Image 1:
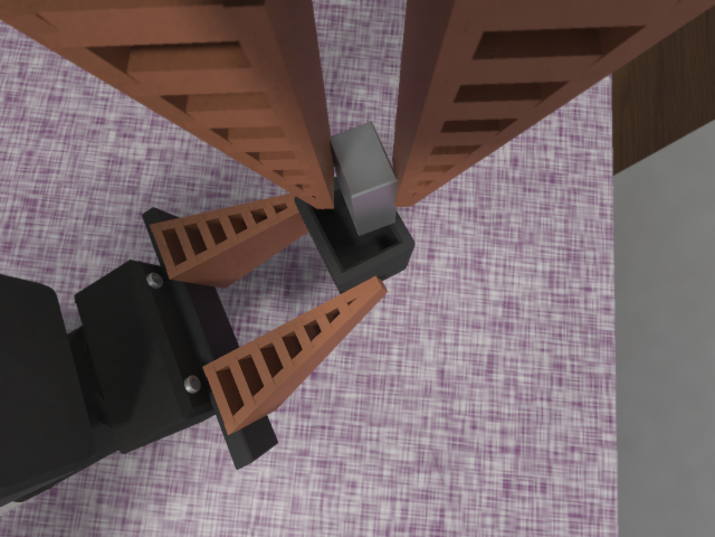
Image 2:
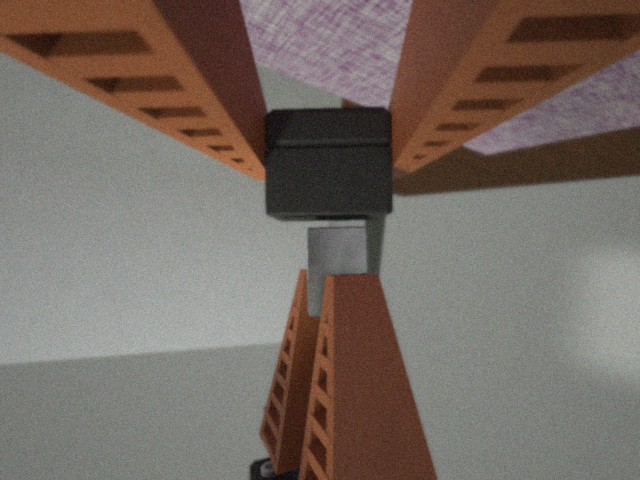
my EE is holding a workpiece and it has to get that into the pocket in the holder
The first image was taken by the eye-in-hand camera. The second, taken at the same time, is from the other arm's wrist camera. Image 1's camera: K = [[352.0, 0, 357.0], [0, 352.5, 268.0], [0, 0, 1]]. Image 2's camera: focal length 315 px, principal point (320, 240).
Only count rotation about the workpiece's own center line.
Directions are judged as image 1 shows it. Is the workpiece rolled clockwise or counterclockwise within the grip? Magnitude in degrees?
19.2 degrees counterclockwise
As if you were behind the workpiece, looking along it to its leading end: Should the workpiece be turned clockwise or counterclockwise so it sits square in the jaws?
Clockwise
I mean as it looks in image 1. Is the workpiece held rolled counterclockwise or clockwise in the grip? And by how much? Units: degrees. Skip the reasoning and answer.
19.2 degrees counterclockwise
